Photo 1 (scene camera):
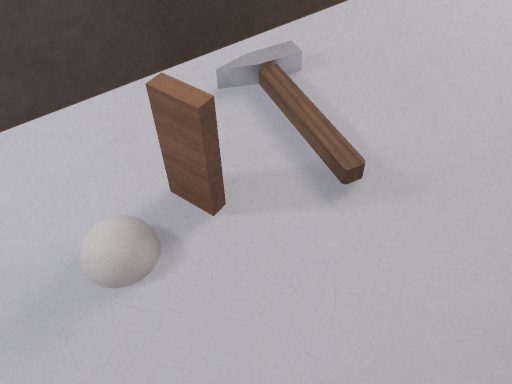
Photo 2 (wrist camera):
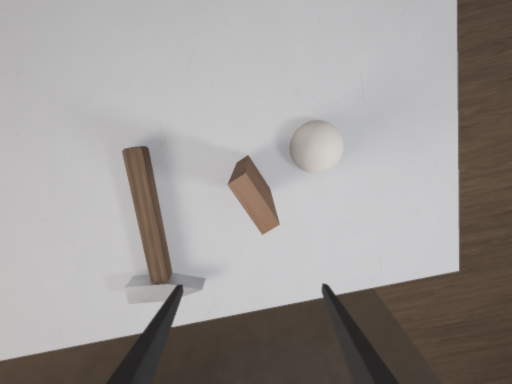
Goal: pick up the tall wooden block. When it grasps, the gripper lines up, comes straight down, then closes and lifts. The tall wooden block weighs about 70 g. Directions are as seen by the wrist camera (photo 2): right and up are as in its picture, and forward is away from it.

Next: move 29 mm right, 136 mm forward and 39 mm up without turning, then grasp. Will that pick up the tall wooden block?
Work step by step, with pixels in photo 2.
Open fingertips: (252, 196) and (314, 196)
Their height above the table: 83 mm
Way in: a finger hits the tall wooden block at (252, 212).
Answer: No.

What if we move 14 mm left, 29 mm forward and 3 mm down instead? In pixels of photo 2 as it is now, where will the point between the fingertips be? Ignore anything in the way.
(227, 274)

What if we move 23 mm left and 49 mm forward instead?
(218, 258)

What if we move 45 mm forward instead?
(253, 260)

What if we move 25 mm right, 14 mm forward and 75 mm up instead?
(302, 128)
